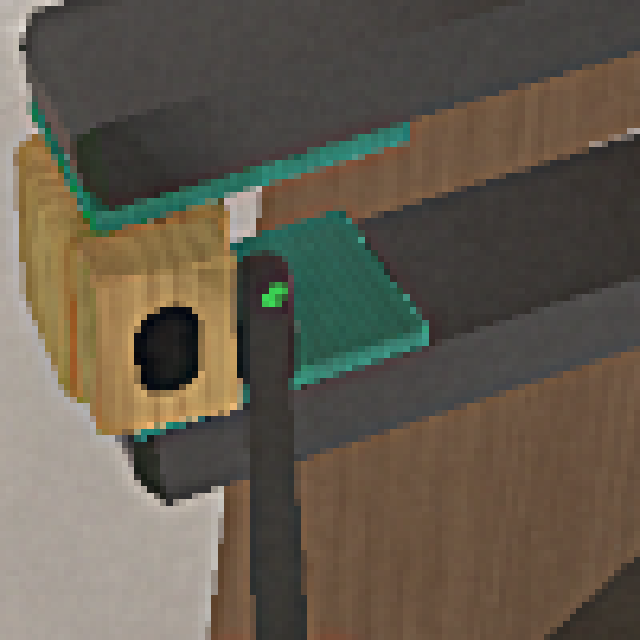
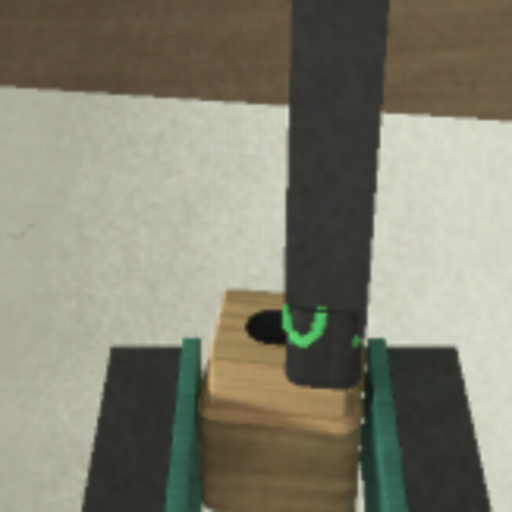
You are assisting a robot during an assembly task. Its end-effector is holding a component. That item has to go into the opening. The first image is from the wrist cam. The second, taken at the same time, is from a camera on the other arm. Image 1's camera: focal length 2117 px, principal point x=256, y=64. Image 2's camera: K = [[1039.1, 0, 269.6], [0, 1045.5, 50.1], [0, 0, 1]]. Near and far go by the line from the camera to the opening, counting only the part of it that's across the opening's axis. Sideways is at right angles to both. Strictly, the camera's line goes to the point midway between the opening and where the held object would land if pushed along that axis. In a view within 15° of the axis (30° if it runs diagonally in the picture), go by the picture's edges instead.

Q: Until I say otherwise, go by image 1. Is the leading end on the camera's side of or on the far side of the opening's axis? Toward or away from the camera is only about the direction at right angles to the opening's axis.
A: camera's side
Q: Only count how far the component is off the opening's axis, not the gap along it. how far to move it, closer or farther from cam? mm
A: farther, 1.6 mm
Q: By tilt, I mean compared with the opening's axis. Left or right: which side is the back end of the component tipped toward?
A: Left
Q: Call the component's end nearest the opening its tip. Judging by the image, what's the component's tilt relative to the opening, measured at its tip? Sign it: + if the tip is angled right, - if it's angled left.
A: 15.8°
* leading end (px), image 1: x=263, y=289
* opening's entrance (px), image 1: x=169, y=350
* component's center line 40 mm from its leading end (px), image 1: x=278, y=622
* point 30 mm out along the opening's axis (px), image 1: x=282, y=579
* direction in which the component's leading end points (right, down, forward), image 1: [-0.02, -0.48, 0.87]
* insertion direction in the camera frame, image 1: [-0.31, -0.46, 0.83]
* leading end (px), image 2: x=322, y=377
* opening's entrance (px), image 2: x=284, y=327
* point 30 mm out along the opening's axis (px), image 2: x=287, y=109
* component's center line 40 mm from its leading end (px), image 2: x=339, y=19
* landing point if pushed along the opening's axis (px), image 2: x=322, y=383
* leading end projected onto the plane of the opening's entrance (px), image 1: x=260, y=284
